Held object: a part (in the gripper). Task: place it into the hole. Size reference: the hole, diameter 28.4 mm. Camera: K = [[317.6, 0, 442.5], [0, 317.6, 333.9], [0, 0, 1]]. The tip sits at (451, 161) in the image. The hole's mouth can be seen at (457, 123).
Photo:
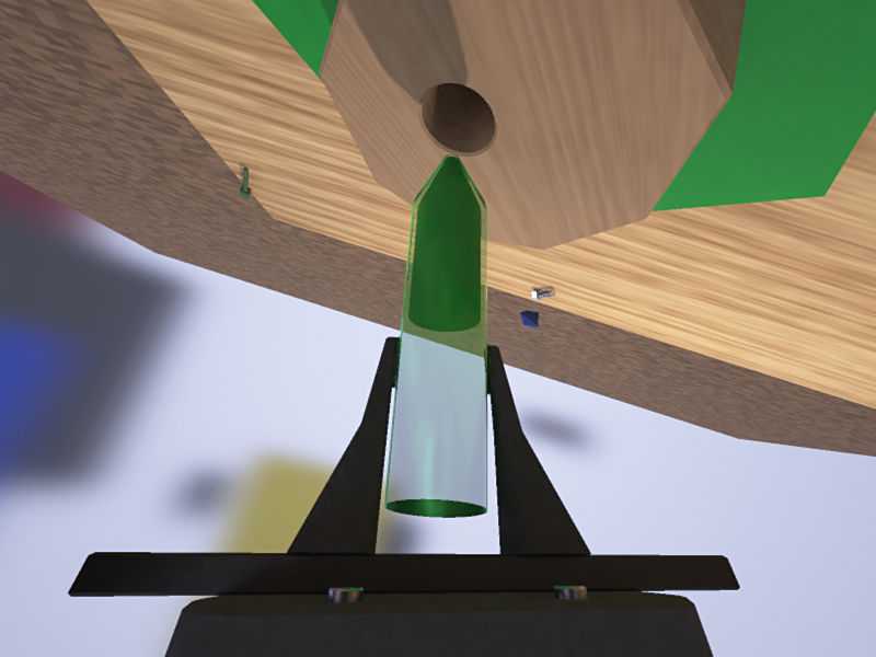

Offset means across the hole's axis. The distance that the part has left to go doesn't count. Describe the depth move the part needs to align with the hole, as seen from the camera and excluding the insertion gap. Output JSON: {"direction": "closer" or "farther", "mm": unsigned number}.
{"direction": "closer", "mm": 5.7}
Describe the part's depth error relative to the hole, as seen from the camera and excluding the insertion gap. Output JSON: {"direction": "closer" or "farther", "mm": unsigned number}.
{"direction": "farther", "mm": 5.7}
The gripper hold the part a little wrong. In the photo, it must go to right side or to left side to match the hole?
Left side
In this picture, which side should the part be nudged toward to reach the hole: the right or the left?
It should be nudged toward the left.
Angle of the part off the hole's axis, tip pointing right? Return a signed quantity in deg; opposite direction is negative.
-13
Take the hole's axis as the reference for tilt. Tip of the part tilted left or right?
Left
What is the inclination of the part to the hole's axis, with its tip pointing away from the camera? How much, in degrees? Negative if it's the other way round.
11
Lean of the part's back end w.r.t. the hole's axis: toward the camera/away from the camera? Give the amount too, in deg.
toward, 11 degrees
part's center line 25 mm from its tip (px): (449, 214)
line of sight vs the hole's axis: 46 degrees
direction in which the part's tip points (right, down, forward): [0.04, -0.94, 0.34]
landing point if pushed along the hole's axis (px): (459, 138)
